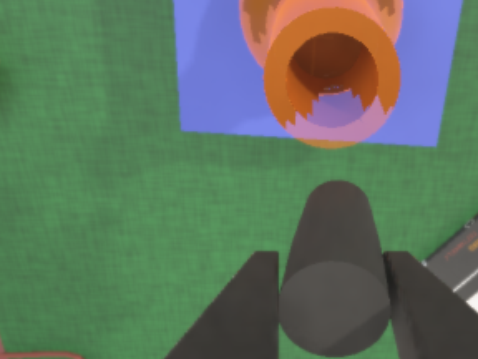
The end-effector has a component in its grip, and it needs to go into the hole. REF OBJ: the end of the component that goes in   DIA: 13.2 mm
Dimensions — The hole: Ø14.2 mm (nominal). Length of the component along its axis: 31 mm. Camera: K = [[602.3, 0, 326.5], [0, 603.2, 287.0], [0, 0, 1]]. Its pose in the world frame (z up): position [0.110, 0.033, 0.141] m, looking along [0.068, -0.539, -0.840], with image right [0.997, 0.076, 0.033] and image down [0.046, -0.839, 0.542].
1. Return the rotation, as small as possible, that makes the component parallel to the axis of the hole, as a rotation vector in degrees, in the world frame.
[2, 4, 0]
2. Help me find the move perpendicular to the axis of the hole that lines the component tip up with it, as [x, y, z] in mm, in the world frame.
[-2.4, 20.3, 0.0]
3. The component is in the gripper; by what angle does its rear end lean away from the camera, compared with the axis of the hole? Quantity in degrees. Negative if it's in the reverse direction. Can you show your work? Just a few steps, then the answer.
If it were straight, the component would be seen about 26° from end-on
It's seen about 23° from end-on
Its rear end leans 26 - 23 = 3° closer to the camera, so its leading end points farther from the camera
So: -3
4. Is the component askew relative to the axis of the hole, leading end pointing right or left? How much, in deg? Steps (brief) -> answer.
Leading end at x=337, y=211
30 mm back along its center line: x=333, y=307
If it were straight, that would be at x=349, y=315
The difference has a component of 13.9 px left
At about 8.01 px/mm, that's 13.9 / 8.01 = 1.7 mm
Its rear end leans asin(1.7 / 30) = 3° that way, so its leading end points right
So: Right, 3°
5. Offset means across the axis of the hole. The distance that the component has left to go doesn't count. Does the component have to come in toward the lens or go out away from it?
in
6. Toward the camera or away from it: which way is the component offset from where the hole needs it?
Away
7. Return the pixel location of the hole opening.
x=332, y=82
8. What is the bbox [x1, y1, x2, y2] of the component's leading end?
[304, 179, 370, 241]
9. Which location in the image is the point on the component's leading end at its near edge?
x=333, y=180
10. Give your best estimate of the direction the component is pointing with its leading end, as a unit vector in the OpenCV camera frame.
[0.03, -0.51, 0.86]
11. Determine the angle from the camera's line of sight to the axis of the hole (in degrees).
14°
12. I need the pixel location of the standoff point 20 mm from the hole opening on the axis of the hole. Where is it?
x=338, y=123
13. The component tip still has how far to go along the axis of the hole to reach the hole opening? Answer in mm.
Can't tell exactly when looking along the axis: roughly 0 to 10 mm. A look from the side would settle it.
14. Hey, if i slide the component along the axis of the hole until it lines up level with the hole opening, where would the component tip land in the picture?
x=337, y=205
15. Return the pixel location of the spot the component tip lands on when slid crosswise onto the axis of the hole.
x=333, y=86
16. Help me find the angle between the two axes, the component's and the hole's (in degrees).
4°
